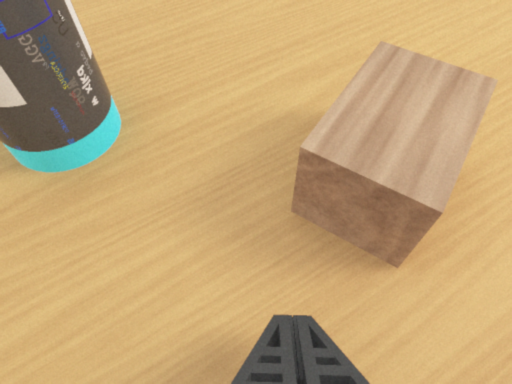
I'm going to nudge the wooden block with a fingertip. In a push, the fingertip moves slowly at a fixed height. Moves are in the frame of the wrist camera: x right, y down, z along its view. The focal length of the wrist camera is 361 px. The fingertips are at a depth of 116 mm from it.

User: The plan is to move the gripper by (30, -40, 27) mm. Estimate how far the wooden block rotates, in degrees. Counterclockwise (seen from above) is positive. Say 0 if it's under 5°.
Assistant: 0
